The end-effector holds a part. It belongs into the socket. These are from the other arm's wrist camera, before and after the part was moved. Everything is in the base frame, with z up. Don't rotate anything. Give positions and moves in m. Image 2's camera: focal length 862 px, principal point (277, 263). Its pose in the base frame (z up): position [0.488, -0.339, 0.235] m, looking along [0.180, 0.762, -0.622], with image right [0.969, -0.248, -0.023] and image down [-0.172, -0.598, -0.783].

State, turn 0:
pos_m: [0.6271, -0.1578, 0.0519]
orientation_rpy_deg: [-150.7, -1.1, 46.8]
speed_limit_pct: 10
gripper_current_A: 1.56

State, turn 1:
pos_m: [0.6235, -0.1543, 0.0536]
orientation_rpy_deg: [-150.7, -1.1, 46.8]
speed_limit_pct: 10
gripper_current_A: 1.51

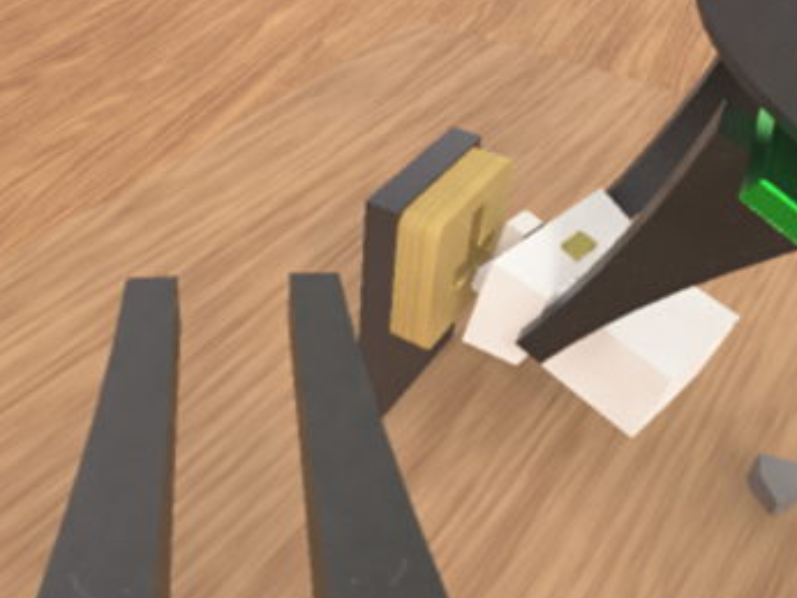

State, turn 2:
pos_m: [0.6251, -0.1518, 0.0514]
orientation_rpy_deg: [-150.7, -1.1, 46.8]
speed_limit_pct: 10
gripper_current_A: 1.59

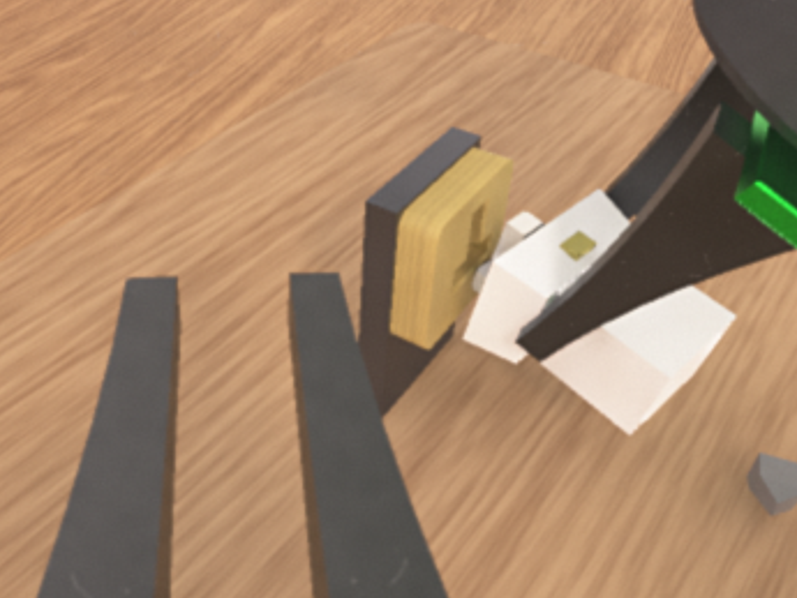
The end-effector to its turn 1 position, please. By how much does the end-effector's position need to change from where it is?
[-0.0016, -0.0025, 0.0022]

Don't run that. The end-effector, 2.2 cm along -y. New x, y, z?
[0.6251, -0.1738, 0.0514]
